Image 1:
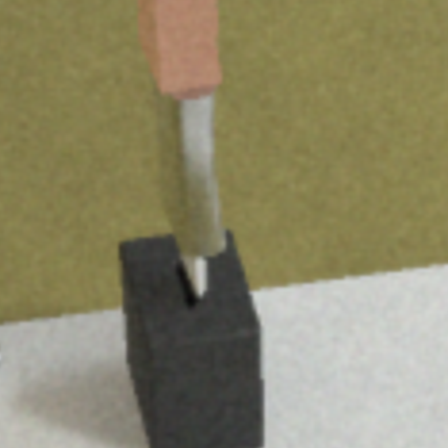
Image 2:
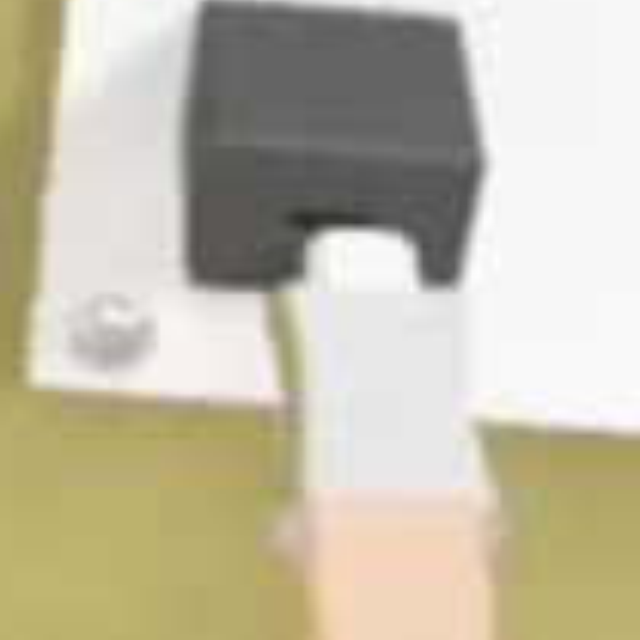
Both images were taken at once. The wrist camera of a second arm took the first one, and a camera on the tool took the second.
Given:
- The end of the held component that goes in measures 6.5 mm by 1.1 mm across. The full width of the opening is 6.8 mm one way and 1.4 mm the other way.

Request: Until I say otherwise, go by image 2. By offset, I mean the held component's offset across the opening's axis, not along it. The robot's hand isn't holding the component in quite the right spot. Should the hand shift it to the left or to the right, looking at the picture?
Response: It should shift it to the left.
